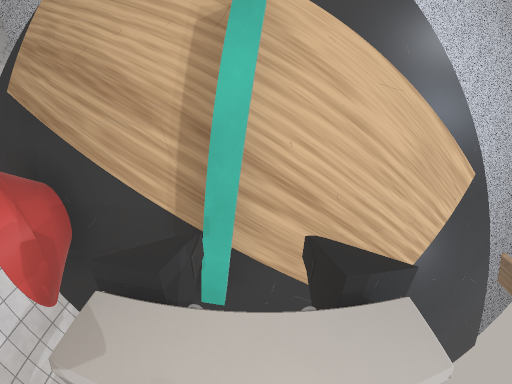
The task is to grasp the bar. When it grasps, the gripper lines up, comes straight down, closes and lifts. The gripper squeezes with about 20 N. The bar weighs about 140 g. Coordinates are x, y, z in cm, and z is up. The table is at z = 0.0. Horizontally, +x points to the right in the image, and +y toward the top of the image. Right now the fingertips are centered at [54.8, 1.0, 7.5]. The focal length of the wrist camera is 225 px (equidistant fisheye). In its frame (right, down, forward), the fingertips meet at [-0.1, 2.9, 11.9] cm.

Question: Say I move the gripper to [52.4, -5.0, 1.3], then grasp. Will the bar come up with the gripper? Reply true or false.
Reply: true

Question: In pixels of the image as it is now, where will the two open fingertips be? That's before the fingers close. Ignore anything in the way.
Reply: [198, 262] and [257, 264]

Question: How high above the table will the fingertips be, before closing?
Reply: 1.3 cm

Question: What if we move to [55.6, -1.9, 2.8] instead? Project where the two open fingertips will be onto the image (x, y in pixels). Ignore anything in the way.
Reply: [229, 244] and [299, 245]

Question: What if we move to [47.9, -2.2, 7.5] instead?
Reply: [116, 276] and [187, 286]

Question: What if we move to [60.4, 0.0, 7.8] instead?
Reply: [305, 263] and [388, 257]

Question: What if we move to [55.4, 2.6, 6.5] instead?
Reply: [214, 211] and [312, 213]

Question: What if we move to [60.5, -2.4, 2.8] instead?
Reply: [290, 248] and [353, 246]

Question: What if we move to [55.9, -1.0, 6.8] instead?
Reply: [227, 266] and [315, 266]
